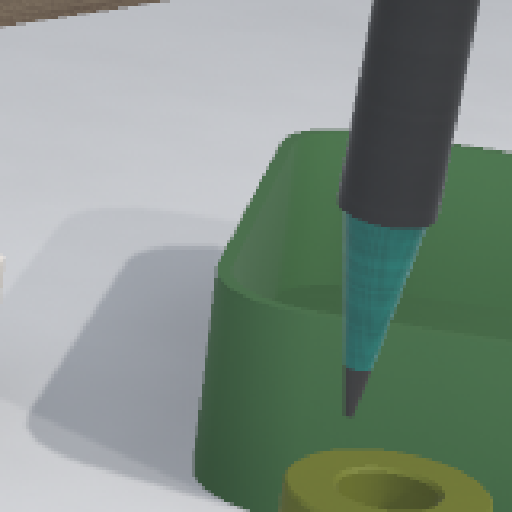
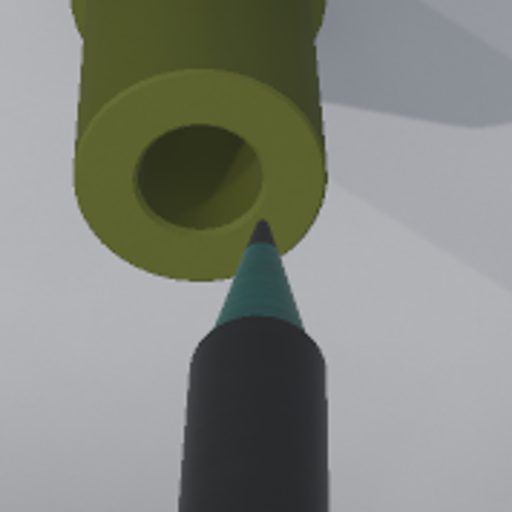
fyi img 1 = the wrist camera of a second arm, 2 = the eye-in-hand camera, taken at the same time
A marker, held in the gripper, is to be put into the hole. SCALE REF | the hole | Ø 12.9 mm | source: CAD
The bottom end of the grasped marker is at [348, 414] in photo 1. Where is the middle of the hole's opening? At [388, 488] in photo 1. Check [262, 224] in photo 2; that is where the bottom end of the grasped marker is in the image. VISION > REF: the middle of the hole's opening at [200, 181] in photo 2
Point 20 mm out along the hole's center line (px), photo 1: [410, 335]
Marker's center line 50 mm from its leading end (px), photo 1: [421, 29]
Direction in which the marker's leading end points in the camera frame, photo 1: [-0.17, 0.93, 0.33]
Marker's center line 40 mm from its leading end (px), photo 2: [255, 455]
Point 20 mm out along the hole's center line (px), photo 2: [201, 296]
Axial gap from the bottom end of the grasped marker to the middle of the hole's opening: 9.1 mm
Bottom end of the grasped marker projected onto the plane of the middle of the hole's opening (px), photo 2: [260, 174]
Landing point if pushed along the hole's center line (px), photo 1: [339, 484]
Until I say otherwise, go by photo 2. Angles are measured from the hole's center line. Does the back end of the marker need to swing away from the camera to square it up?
Yes
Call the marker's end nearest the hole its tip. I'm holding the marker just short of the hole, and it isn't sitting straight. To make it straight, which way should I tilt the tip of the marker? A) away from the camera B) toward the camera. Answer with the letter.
B
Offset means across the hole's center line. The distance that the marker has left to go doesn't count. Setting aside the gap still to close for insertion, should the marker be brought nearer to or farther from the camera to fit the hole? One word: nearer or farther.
farther
